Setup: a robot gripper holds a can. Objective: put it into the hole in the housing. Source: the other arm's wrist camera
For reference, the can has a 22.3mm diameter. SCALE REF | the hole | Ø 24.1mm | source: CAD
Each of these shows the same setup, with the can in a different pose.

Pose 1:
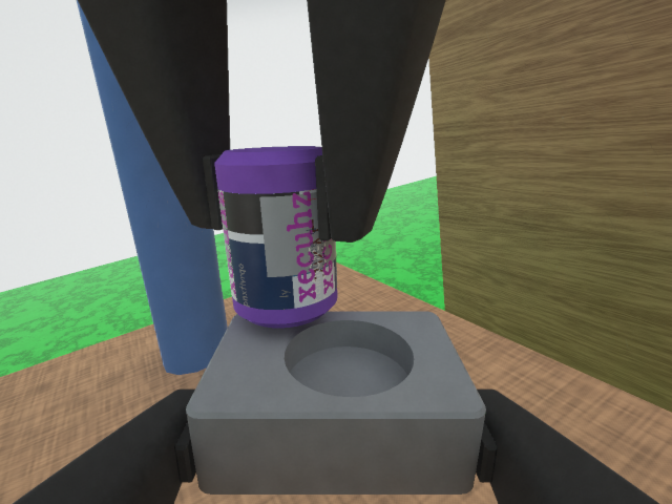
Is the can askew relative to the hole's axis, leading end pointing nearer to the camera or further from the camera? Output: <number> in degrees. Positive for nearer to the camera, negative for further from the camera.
+1
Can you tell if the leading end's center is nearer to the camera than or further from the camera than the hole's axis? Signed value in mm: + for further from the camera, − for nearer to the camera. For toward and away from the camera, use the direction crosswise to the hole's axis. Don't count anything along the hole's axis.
+14
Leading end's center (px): (286, 306)
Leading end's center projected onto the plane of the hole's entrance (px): (287, 317)
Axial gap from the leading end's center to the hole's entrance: 3 mm

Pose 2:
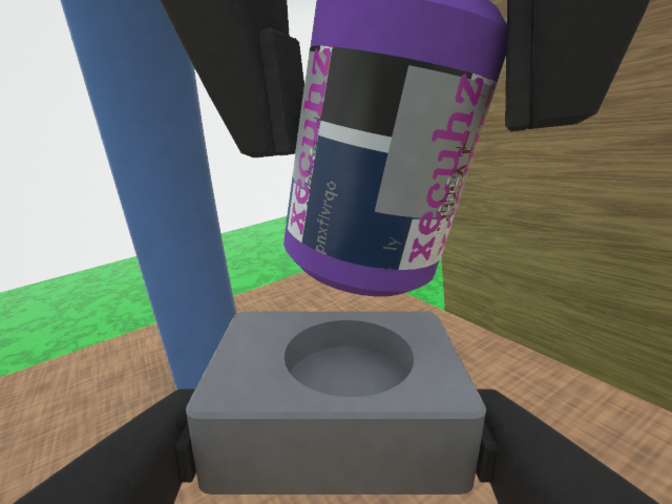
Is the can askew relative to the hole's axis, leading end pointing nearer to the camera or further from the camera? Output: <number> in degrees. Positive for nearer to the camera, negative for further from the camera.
-4
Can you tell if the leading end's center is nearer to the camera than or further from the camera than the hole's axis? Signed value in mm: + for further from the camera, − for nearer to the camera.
-8
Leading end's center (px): (356, 263)
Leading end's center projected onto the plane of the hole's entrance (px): (354, 380)
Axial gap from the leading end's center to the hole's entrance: 21 mm

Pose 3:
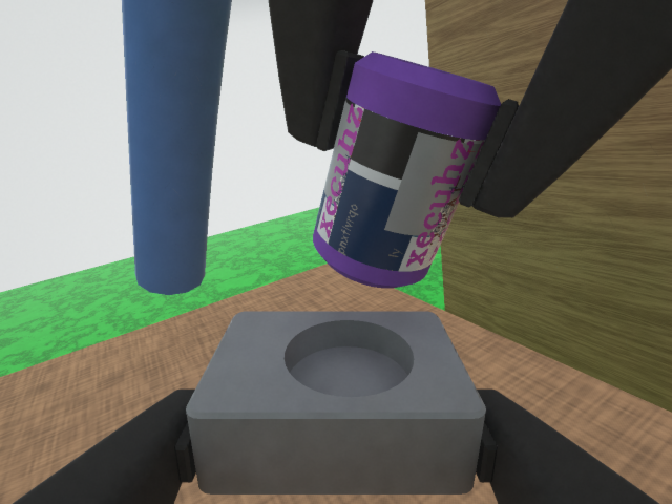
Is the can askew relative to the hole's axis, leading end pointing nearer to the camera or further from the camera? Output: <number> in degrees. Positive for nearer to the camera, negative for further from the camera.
-10
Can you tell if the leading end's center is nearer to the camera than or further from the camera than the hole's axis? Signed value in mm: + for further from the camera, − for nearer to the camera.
+7
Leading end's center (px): (367, 258)
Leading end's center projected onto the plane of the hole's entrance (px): (365, 333)
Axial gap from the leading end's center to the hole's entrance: 16 mm

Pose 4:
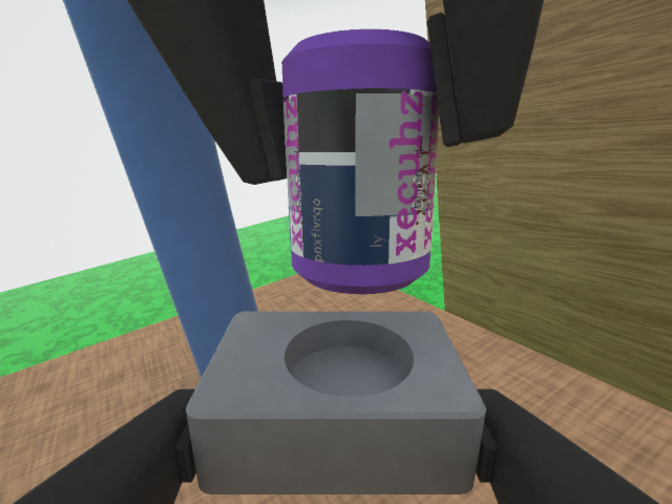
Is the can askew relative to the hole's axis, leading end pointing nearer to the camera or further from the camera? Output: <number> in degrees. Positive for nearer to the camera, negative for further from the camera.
+3
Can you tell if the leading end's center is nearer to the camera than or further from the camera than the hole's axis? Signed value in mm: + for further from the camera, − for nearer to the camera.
-3
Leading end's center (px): (359, 272)
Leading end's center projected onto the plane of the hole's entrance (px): (357, 361)
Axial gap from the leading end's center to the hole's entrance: 17 mm

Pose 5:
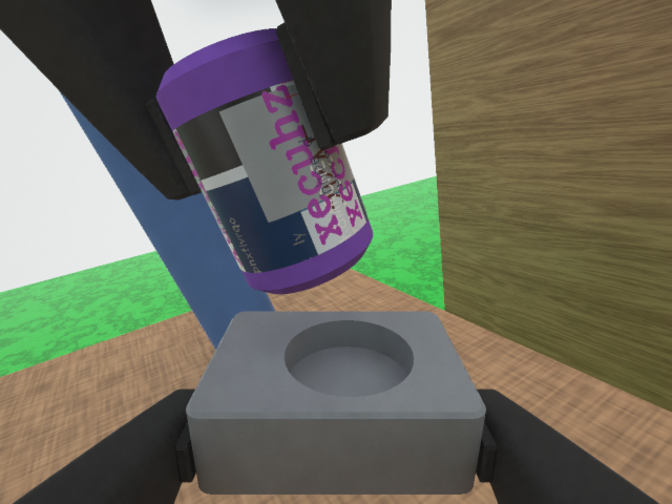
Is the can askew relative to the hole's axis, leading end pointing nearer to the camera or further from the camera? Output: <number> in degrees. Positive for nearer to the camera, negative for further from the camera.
0
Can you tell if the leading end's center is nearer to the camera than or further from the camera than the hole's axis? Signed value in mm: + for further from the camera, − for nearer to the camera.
-1
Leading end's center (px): (314, 264)
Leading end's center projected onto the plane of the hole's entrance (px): (316, 355)
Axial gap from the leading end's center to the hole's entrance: 18 mm

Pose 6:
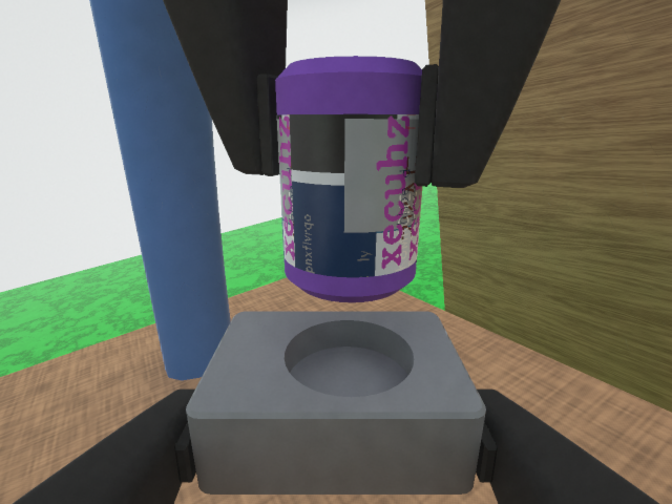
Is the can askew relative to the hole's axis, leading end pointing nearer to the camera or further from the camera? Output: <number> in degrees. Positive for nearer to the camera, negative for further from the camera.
0
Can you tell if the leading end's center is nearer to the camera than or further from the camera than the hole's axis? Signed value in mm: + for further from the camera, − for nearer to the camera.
0
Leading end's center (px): (349, 278)
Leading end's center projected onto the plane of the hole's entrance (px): (348, 352)
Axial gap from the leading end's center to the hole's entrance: 15 mm

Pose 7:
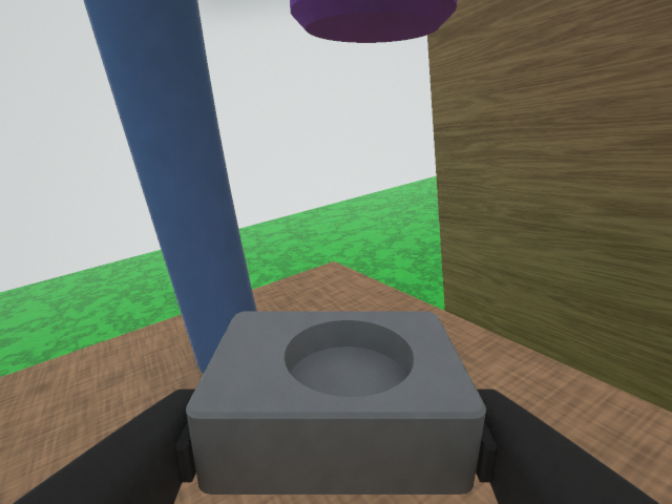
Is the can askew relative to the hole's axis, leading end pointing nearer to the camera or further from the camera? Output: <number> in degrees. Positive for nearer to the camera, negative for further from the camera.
0
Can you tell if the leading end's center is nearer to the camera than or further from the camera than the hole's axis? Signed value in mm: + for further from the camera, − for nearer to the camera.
-1
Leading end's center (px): (371, 30)
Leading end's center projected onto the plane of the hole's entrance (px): (362, 354)
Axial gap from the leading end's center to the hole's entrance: 53 mm

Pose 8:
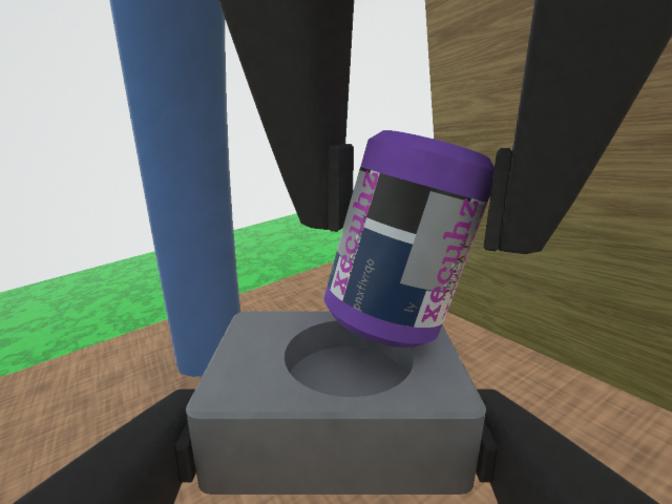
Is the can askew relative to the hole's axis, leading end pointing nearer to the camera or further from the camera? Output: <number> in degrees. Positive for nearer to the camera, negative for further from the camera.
+6
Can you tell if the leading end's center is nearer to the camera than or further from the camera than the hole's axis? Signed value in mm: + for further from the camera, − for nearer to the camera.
+3
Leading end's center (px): (377, 321)
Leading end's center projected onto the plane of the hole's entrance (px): (376, 343)
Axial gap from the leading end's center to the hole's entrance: 5 mm
